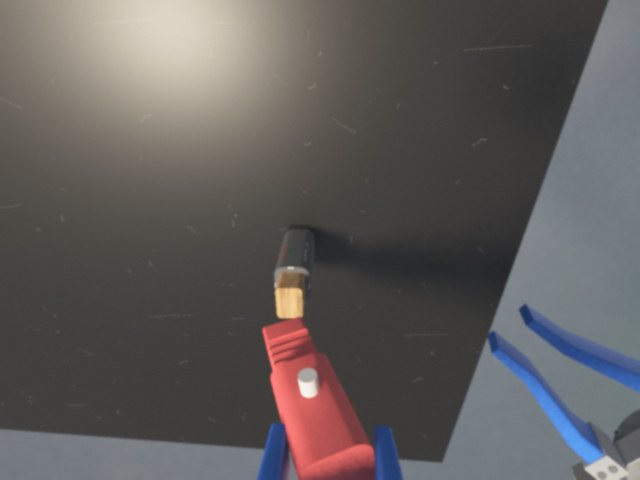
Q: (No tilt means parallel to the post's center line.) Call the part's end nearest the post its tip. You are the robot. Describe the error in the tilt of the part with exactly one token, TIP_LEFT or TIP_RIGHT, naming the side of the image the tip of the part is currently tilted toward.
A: TIP_LEFT
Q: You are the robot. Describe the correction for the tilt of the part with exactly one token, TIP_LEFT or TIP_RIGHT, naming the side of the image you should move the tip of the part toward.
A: TIP_RIGHT
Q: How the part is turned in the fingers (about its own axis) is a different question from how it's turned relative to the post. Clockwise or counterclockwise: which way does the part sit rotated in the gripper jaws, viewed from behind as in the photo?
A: Counterclockwise
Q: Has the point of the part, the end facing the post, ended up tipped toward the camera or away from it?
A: Away from it
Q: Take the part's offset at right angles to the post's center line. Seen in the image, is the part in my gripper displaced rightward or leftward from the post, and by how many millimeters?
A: Rightward, 2.0 mm
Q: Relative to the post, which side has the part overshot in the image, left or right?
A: Right
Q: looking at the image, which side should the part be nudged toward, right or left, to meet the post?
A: left
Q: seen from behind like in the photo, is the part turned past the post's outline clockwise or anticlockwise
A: anticlockwise
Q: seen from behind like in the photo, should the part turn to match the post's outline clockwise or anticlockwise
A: clockwise
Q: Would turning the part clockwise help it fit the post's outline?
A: Yes.
